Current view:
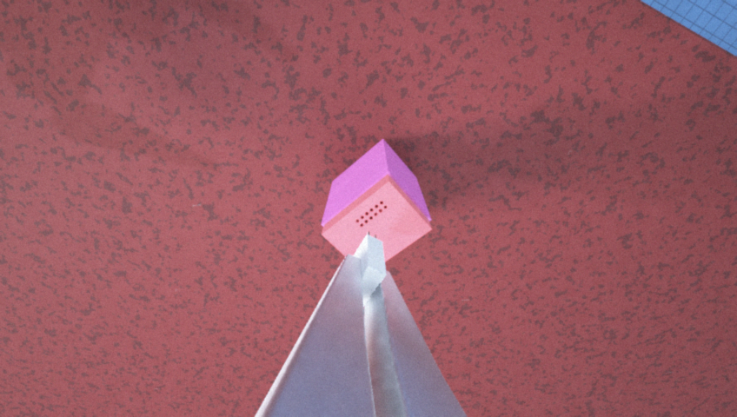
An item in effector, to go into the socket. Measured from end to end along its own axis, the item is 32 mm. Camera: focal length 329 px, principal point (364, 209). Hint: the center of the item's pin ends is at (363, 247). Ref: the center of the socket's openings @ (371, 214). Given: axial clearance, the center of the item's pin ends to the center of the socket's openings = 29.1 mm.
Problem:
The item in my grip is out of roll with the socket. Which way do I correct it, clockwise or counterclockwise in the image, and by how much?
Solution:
Clockwise, by 20°.
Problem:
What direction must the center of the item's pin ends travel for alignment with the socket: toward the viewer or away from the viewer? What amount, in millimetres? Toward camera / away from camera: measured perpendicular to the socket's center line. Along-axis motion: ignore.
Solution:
3 mm toward
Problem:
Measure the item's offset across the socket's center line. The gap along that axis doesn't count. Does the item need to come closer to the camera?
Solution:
Yes.
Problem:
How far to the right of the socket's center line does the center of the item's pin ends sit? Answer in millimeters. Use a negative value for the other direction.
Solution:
-4
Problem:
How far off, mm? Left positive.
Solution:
4 mm
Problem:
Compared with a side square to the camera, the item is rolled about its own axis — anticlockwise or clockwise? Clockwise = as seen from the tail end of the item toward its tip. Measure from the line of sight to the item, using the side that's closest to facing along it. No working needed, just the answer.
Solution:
clockwise
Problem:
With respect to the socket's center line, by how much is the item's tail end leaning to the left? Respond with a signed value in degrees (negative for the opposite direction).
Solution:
-1
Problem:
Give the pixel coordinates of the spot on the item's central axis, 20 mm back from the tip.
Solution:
(363, 272)
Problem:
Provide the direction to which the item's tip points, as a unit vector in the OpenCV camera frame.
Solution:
[-0.01, -0.43, 0.90]
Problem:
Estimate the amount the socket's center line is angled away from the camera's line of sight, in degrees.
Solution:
27
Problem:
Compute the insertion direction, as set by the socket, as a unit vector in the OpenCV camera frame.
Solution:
[0.01, -0.45, 0.90]
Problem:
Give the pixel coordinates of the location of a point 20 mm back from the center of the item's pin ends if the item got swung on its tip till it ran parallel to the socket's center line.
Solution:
(362, 273)
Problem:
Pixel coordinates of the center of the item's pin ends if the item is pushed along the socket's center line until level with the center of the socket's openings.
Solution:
(364, 219)
